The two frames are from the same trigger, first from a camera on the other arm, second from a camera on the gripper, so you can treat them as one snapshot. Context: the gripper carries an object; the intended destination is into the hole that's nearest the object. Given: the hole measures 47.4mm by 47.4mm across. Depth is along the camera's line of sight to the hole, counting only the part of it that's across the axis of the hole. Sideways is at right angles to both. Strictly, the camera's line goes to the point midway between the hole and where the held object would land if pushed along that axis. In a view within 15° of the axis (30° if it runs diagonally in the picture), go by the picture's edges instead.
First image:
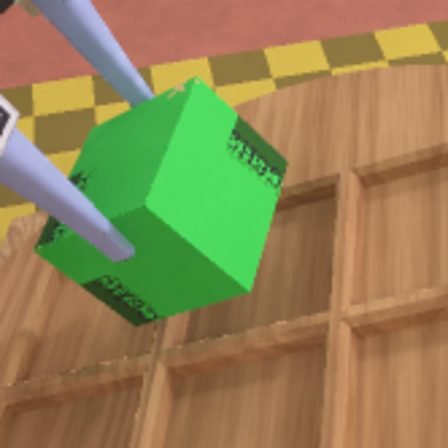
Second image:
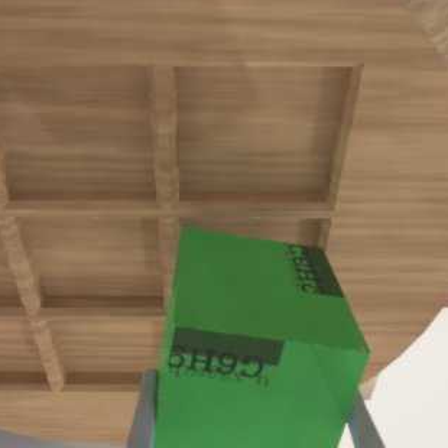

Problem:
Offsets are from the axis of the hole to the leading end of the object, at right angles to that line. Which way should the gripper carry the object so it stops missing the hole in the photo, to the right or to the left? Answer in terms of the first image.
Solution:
It should carry it to the right.

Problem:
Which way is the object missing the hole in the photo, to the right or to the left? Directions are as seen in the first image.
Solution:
It's missing it to the left.

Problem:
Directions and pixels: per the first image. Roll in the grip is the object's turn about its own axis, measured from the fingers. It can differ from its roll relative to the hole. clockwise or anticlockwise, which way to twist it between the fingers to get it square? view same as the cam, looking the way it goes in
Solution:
anticlockwise

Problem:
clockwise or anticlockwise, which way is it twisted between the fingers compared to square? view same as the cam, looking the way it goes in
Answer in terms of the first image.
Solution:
clockwise

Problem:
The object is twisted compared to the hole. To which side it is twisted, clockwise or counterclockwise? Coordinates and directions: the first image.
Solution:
Clockwise

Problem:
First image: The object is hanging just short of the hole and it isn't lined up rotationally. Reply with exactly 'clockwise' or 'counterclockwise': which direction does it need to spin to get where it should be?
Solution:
counterclockwise

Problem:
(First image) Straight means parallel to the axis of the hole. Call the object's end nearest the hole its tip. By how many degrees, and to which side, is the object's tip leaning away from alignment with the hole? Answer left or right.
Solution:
11 degrees, right

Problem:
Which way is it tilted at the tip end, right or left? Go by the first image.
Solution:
right

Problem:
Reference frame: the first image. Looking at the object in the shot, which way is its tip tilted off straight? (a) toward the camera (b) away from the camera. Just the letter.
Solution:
a
